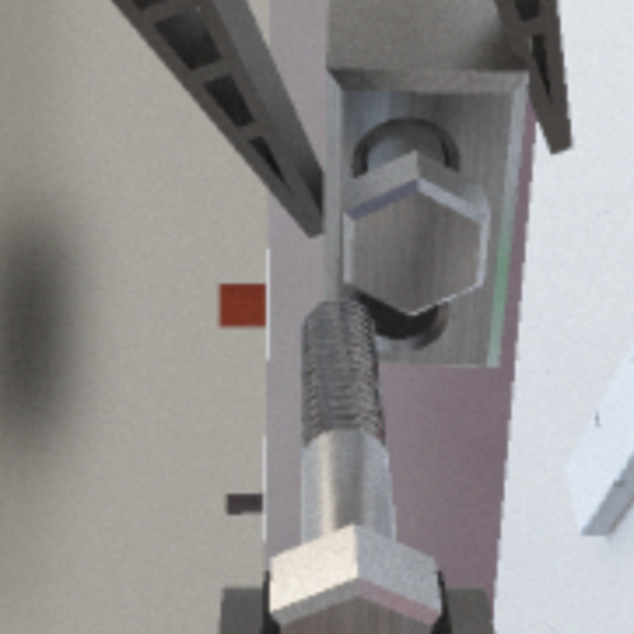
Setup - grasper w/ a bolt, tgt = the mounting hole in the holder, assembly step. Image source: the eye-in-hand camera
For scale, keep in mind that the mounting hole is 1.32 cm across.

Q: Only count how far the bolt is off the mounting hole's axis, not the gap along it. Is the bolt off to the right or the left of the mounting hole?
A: It's off to the left.
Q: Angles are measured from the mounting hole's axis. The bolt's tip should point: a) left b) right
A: b
